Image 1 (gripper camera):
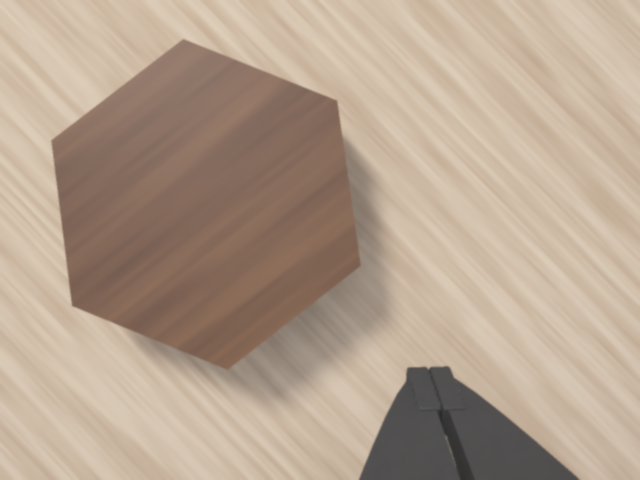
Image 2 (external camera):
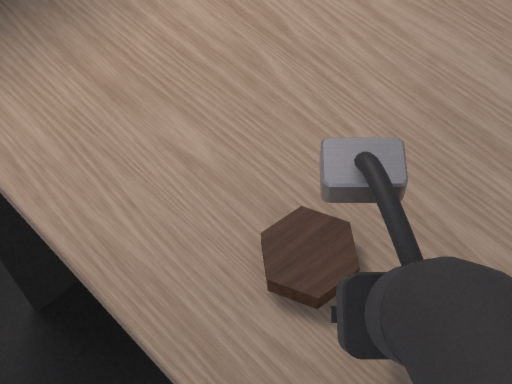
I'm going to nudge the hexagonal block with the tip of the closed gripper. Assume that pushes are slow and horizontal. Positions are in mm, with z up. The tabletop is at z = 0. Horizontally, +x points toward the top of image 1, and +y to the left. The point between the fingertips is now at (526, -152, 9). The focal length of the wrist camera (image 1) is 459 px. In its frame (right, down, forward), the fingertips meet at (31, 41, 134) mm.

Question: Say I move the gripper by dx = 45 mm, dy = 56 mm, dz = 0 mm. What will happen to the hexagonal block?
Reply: It slides along with almost no turn.

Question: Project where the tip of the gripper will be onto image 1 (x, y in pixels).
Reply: (235, 226)

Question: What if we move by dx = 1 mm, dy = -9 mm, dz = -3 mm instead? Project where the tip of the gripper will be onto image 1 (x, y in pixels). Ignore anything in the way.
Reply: (455, 373)
